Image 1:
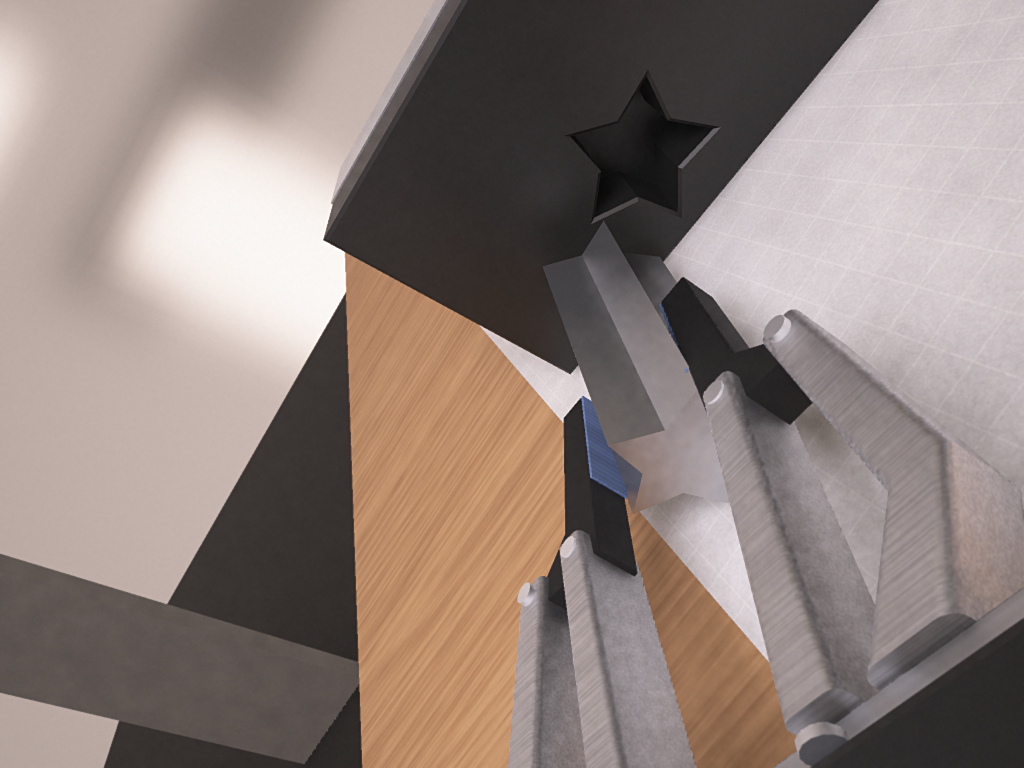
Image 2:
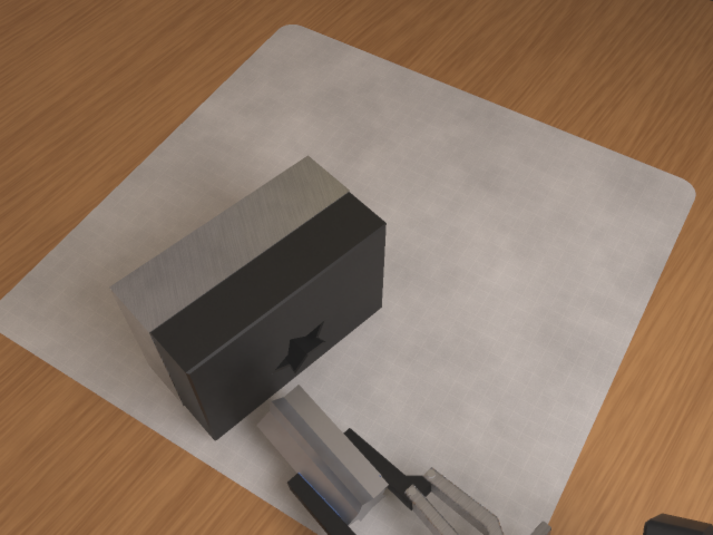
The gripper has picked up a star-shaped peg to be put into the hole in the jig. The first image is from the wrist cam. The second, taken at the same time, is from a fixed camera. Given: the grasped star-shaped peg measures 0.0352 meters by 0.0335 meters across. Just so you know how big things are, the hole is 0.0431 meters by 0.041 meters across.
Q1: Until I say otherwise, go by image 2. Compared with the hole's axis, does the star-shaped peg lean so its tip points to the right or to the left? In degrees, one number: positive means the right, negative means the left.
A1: +1

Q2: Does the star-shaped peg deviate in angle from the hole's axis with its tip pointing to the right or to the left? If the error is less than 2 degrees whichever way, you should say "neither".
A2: neither

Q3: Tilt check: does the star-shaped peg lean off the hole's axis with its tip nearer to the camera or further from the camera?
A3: Nearer

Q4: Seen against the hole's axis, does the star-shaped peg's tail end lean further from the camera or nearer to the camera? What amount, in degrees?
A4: 2 degrees further
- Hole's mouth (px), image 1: (641, 157)
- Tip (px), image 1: (600, 278)
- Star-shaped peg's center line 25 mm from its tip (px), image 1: (621, 321)
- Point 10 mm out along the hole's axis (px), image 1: (650, 167)
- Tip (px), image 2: (280, 406)
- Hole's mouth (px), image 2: (302, 350)
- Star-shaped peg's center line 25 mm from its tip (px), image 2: (306, 436)
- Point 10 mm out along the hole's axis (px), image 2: (312, 360)
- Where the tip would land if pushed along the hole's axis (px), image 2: (262, 386)
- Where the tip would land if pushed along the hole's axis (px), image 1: (588, 254)

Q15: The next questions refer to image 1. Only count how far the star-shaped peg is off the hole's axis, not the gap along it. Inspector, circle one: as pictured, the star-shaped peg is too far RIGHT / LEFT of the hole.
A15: Left

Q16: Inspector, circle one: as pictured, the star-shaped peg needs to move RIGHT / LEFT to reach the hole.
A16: Right
